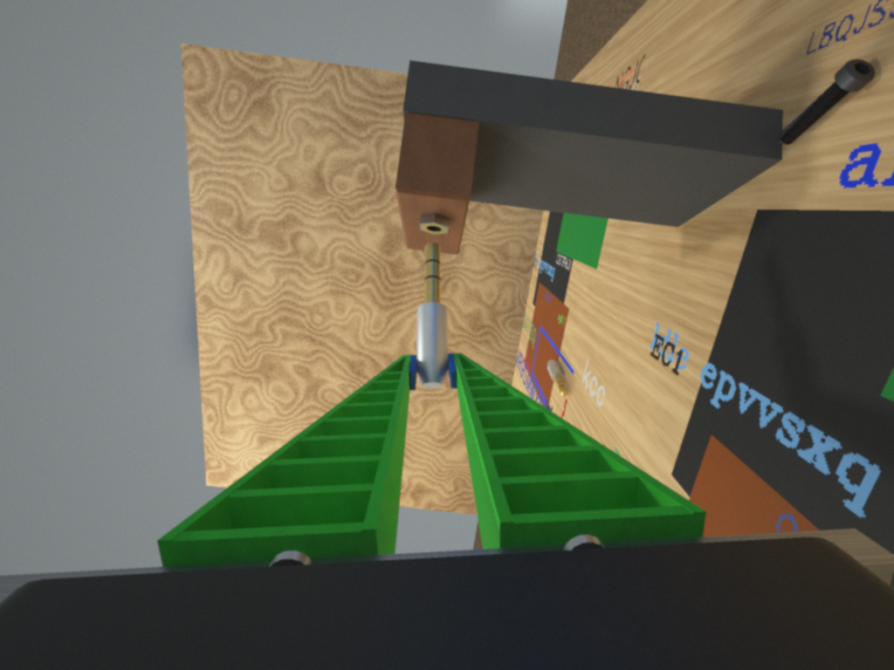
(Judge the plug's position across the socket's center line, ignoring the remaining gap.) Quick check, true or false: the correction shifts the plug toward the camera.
False
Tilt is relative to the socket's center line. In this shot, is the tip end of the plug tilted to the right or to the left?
It's tilted to the left.
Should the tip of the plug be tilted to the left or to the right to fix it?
The tip should be tilted to the right.
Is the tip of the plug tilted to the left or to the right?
The tip is tilted to the left.
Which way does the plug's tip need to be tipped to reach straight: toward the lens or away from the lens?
Toward the lens, by 17.5°.
